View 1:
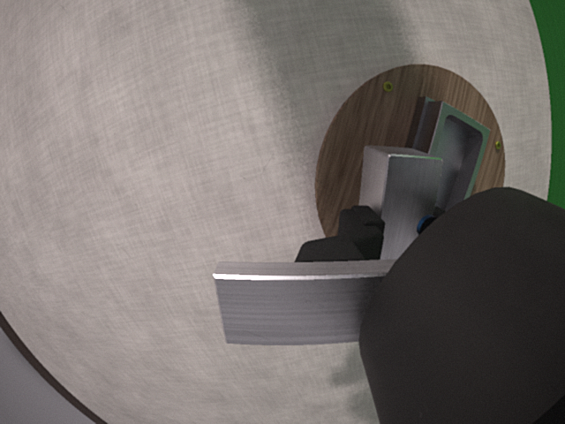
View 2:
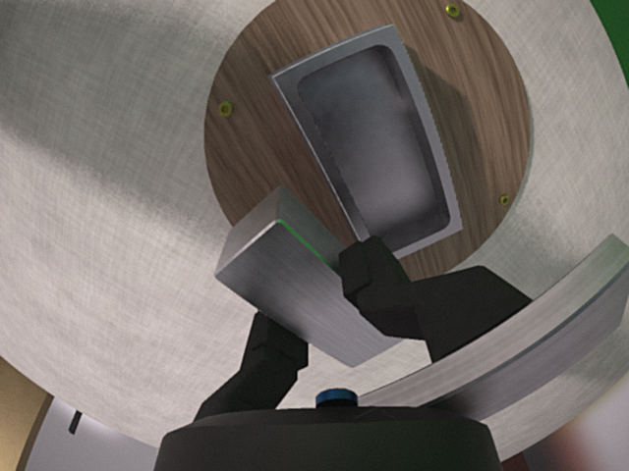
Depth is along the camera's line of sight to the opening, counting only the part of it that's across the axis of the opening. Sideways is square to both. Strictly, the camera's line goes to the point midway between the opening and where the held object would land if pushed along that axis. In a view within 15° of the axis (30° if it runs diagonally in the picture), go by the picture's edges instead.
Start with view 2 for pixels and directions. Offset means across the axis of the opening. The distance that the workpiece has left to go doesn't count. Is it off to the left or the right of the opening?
left

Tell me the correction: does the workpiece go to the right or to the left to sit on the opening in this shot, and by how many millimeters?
To the right, 31.5 millimeters

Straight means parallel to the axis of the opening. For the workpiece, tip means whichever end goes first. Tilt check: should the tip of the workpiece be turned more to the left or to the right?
right

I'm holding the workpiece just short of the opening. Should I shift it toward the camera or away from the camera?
I should shift it toward the camera.

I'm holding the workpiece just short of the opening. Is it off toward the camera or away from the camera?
It's off away from the camera.

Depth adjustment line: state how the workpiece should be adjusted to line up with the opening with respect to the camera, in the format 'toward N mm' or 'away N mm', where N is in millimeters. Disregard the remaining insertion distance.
toward 26.7 mm

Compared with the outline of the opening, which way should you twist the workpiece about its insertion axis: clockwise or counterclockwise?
Twist it clockwise.
